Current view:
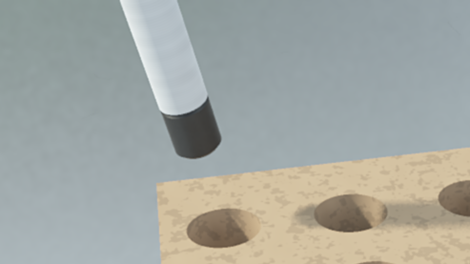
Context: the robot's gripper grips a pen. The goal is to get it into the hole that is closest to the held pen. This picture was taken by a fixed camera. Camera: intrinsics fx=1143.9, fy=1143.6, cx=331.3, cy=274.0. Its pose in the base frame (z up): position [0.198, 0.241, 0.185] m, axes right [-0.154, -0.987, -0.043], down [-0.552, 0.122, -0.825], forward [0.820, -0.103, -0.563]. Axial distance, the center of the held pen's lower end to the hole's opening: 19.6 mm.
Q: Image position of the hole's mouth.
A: (223, 227)

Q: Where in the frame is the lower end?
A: (199, 147)

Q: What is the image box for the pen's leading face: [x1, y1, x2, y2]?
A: [180, 135, 218, 159]

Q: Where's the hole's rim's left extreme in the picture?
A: (186, 232)

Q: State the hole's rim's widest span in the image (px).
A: 75 px

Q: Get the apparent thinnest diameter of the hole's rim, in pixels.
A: 39 px

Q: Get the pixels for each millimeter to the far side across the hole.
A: 2.3

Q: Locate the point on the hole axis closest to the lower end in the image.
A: (215, 152)

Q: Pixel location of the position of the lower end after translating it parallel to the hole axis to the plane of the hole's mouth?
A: (208, 222)

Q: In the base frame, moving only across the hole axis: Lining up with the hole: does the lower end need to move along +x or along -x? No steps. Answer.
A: -x

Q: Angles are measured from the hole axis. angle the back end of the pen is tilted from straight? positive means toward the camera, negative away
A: +6°

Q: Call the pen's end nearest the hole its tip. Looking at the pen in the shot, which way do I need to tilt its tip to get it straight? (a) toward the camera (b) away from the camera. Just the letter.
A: a

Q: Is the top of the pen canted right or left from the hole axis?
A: Left

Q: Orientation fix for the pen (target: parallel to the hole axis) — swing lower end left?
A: Yes

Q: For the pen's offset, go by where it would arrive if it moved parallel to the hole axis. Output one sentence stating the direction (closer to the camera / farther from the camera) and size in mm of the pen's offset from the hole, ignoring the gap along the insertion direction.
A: The pen is 3.1 mm farther from the camera.

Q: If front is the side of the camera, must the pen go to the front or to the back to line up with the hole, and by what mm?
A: To the front, 3.1 mm.

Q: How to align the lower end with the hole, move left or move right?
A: Right

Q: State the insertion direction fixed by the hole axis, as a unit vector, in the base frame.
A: [0.00, 0.00, -1.00]

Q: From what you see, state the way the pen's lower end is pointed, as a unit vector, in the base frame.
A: [0.09, -0.18, -0.98]
